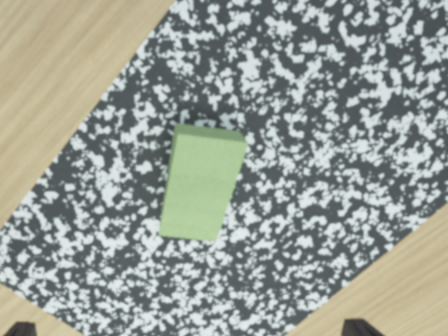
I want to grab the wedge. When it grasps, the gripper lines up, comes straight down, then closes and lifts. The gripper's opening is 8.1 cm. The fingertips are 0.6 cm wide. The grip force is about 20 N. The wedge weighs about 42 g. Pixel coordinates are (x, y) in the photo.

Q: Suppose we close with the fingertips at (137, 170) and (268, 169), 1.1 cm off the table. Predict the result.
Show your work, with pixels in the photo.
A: Way in: clear.
The fingers overlap it by 1.1 cm from their tips.
Width at the pads: 4.0 cm
Once gripped, the pads press on it about 10° from head-on.
Weight: about 42 g
Center of mass: (201, 175), 0.4 cm horizontally from the middle of where it's gripped
The pads can hold that.
Answer: It's held firmly, and lifts cleanly.
